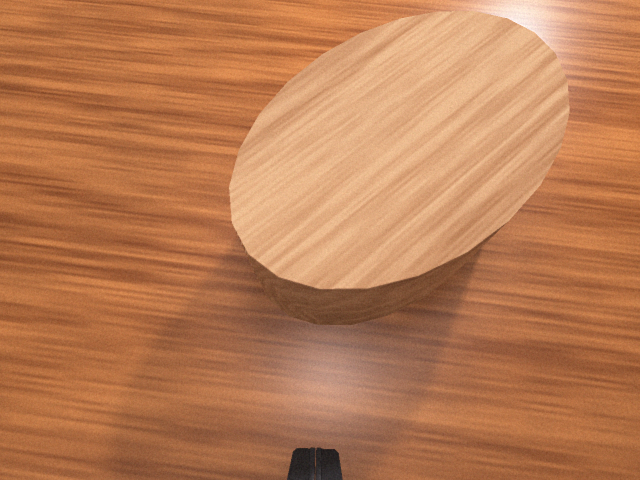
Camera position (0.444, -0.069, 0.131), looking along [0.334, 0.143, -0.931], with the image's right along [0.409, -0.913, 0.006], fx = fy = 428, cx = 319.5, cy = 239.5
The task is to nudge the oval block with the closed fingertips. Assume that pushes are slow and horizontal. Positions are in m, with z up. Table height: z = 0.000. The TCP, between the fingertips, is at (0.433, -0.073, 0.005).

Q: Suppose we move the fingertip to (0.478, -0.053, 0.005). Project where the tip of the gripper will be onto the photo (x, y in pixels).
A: (314, 276)

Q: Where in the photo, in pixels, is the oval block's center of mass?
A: (393, 174)

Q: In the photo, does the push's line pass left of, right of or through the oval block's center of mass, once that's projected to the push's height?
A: Left of it

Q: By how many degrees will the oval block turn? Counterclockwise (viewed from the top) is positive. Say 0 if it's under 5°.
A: -8
